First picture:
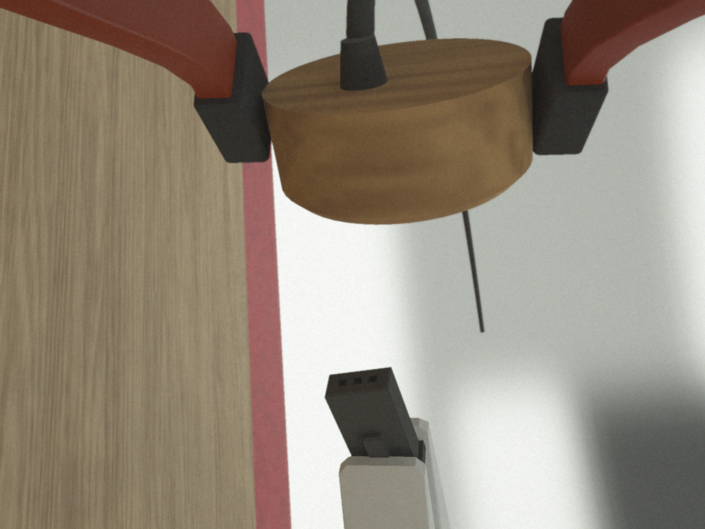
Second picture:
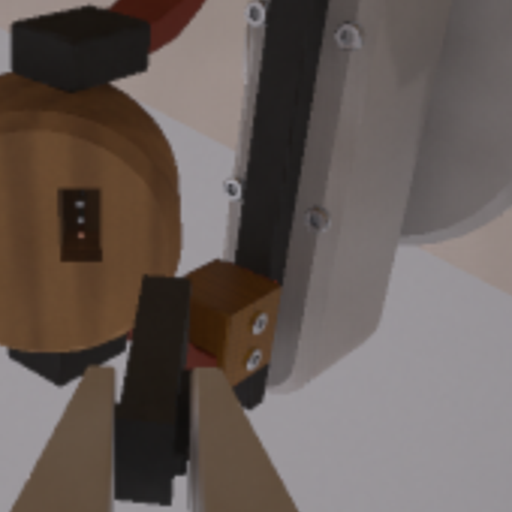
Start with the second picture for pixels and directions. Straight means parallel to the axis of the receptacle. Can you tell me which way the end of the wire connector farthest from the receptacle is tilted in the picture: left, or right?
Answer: Left
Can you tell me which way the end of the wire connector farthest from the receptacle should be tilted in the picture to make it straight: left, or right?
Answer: Right
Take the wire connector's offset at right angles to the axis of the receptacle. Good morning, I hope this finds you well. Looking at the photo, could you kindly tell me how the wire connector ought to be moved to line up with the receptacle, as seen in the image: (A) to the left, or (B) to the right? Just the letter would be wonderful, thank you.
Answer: A
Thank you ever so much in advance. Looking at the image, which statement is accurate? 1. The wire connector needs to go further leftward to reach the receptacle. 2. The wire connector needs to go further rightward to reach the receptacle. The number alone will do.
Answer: 1
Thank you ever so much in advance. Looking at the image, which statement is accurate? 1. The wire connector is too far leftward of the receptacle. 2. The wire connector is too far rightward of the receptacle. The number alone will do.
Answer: 2
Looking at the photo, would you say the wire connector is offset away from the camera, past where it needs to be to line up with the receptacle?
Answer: No
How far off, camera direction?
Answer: 5.9 mm too close to the camera.
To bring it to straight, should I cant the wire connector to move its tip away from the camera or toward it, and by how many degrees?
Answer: Tip away from the camera, 8°
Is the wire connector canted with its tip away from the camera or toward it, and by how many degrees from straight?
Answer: Tip toward the camera, 8°
